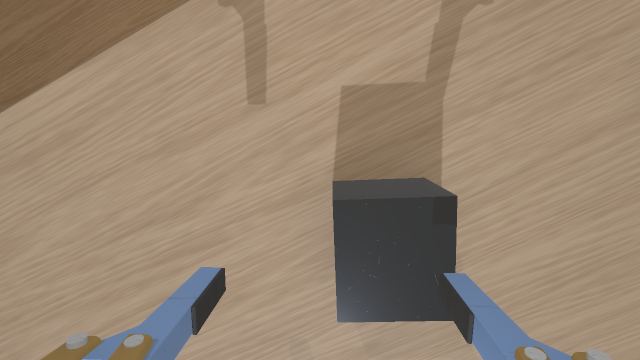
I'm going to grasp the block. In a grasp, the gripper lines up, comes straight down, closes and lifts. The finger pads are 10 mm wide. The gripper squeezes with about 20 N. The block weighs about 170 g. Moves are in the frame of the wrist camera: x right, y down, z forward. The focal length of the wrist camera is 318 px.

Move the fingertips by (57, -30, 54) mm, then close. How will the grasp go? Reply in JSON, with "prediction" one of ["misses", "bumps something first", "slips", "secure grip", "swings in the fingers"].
{"prediction": "bumps something first"}

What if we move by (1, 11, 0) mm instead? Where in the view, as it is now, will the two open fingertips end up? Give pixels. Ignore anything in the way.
(227, 304) and (439, 310)

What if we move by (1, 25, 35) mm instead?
(248, 305) and (415, 310)
